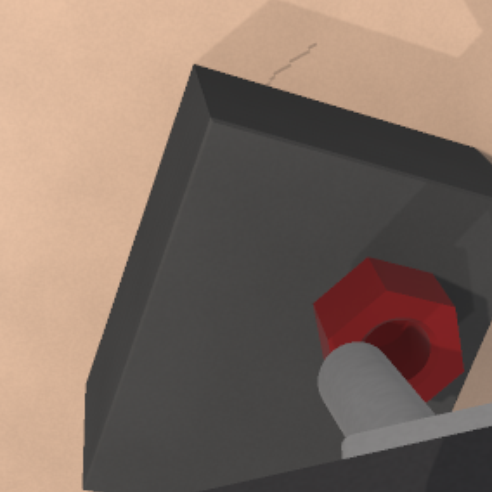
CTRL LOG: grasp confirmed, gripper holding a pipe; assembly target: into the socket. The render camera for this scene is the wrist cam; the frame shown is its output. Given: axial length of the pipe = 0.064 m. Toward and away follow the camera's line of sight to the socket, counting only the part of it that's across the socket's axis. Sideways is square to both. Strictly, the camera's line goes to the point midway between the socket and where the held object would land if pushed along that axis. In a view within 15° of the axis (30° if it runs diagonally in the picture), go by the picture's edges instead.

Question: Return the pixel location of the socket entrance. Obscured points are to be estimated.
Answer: [397, 356]

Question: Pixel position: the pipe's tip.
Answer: [354, 378]

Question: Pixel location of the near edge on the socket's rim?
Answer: [384, 327]

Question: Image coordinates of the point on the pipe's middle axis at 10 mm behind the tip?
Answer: [371, 401]

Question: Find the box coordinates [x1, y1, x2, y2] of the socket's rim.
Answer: [361, 323, 432, 387]

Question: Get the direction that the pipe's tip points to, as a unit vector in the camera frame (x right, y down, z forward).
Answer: [-0.21, -0.11, 0.97]

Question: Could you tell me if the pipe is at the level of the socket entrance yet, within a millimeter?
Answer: No

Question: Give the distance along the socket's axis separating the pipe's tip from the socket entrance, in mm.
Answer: 8.9

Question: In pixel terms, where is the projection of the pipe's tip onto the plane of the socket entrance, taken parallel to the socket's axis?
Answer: [343, 351]

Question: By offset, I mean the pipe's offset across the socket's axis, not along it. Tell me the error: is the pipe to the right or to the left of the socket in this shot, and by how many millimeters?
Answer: To the left, 8.7 millimeters

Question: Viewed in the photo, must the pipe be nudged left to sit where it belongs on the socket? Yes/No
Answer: No

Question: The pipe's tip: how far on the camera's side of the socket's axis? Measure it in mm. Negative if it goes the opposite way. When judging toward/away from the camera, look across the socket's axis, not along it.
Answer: 5.9

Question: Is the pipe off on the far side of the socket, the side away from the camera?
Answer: No

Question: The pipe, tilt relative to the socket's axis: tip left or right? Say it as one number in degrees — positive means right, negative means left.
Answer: -6

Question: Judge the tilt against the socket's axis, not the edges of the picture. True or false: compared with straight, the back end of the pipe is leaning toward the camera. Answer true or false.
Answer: true
